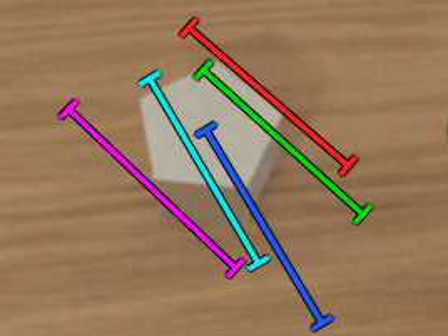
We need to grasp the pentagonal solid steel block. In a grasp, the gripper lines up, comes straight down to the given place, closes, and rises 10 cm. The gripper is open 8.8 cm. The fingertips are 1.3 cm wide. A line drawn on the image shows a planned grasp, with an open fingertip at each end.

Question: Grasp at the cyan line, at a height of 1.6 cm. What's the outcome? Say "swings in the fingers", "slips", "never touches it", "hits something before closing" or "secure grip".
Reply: secure grip
